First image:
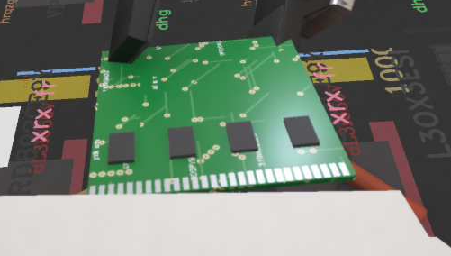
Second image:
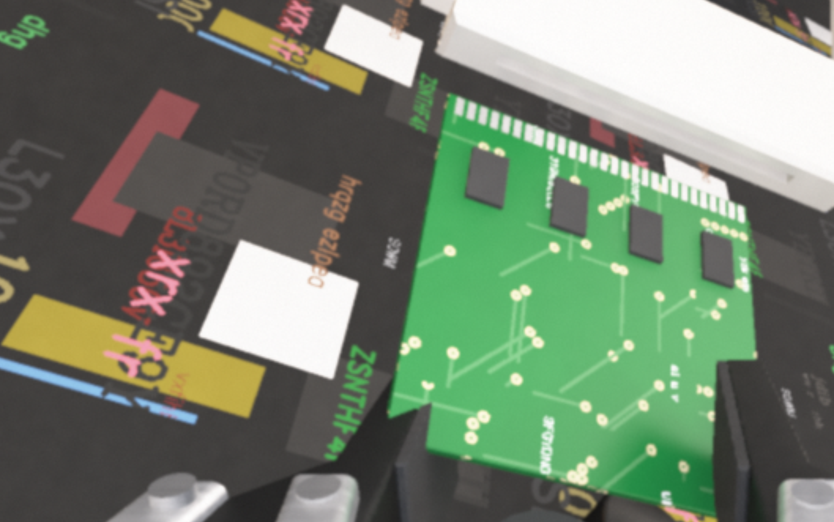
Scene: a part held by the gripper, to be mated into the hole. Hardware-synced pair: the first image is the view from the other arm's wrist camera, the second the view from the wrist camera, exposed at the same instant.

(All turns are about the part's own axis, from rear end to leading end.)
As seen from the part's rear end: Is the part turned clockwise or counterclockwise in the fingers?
Clockwise
